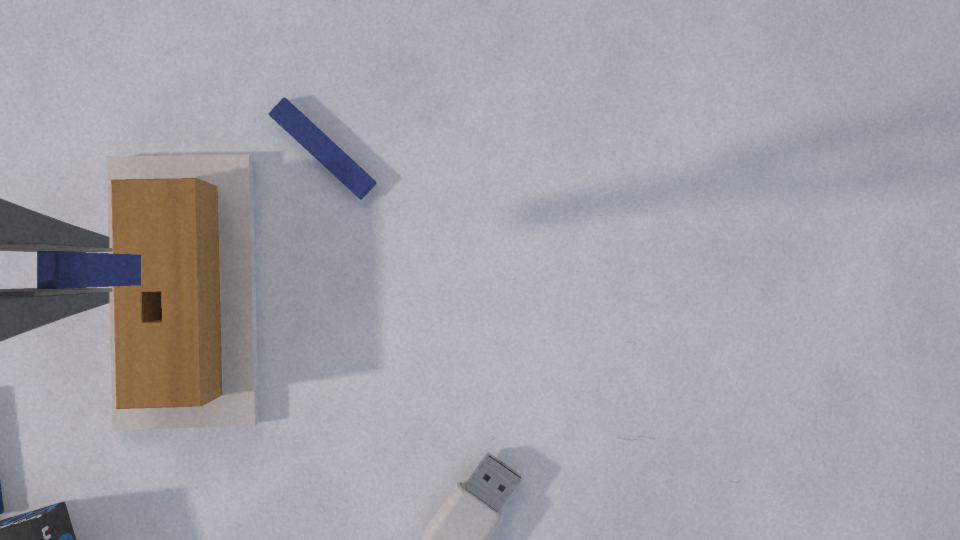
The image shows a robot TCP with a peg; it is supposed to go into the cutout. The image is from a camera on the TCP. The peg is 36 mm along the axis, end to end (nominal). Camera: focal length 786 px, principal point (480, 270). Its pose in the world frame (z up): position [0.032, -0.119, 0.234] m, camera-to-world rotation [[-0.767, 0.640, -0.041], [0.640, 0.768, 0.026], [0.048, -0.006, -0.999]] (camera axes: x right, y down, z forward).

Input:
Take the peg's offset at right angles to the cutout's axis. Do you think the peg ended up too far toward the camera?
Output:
Yes
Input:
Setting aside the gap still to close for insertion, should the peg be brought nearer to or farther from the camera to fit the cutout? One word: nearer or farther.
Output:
farther
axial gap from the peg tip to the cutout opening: 24.6 mm
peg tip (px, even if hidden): (133, 270)
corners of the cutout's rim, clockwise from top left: (141, 292), (161, 291), (161, 322), (142, 322)
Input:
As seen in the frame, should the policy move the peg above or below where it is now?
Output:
Below
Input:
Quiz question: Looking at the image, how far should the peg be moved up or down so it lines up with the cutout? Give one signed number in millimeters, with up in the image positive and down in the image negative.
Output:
-9.3 mm
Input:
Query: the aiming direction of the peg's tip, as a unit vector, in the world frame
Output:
[-0.04, 0.03, -1.00]
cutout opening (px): (151, 307)
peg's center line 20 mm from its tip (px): (90, 270)
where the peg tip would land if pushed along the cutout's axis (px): (170, 270)
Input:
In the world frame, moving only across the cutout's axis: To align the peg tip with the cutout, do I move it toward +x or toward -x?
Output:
+x
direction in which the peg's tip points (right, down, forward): [0.00, 0.00, 1.00]
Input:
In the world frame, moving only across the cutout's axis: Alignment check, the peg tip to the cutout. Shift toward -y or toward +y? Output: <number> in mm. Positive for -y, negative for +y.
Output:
-4.3
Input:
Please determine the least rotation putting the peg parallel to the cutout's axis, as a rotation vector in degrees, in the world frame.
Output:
[-2, -2, 0]
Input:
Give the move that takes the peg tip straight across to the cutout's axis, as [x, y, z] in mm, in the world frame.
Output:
[9.8, 4.3, 0.0]
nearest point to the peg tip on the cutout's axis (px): (112, 311)
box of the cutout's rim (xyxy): [141, 291, 161, 322]
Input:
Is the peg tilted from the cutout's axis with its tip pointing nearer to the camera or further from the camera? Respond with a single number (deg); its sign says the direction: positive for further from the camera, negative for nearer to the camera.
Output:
-2.8
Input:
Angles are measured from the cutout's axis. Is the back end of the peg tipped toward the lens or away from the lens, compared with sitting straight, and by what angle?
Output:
Away from the lens, 2.8°
